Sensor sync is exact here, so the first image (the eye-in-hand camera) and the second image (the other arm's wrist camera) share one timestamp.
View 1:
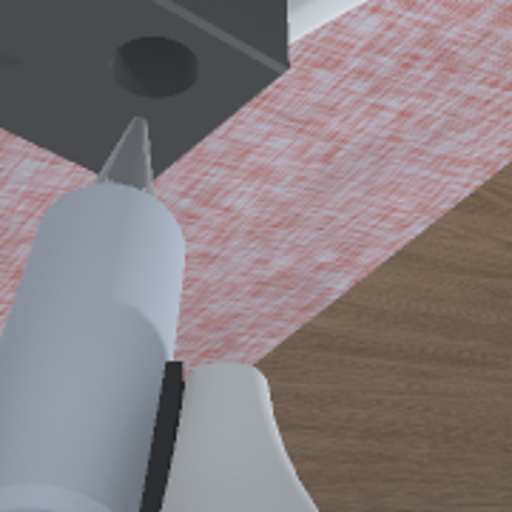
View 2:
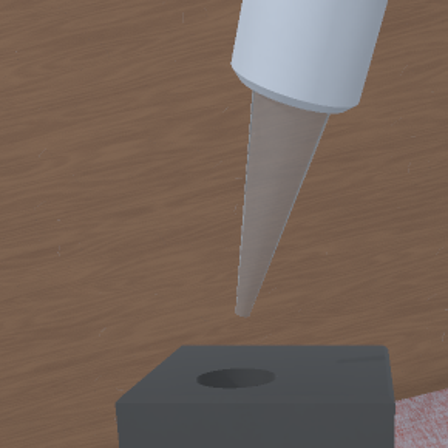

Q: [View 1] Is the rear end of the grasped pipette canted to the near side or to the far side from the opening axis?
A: Near side
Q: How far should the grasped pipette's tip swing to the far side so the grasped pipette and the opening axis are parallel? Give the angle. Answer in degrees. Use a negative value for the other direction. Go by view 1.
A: -25
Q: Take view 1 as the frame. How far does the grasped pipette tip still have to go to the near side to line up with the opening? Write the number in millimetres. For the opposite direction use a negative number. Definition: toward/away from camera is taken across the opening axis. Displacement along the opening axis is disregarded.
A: +0.5
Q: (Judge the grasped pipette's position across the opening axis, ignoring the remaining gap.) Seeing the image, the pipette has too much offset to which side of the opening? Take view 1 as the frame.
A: The left
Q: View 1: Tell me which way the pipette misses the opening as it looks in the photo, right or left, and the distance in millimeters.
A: Left, 1.4 millimeters
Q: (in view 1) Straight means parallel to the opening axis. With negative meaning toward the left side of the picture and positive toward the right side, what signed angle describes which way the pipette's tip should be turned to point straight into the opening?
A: -4°
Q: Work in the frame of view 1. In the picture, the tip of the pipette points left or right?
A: right
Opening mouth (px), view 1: (154, 68)
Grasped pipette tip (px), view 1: (139, 123)
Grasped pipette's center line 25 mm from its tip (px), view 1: (114, 231)
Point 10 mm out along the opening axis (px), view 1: (151, 134)
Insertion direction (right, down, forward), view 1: [-0.02, -0.78, 0.63]
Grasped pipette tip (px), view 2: (242, 313)
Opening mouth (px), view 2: (236, 377)
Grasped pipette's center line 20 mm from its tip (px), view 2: (277, 161)
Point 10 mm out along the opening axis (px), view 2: (232, 299)
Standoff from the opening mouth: 8.1 mm
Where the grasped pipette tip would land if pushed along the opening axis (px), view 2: (245, 375)
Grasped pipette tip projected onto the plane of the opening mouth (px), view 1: (142, 70)
